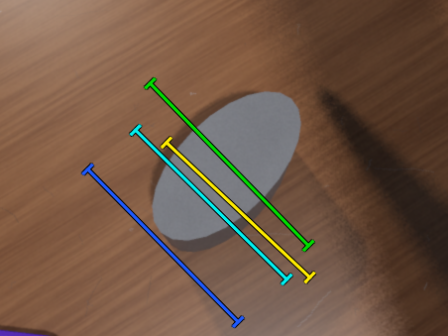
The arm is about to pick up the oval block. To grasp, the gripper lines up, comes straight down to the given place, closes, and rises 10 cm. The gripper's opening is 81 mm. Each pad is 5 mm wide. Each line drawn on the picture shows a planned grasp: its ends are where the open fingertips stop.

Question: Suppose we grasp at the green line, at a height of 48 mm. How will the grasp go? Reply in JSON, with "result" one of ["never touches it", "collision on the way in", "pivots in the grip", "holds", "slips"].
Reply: {"result": "never touches it"}
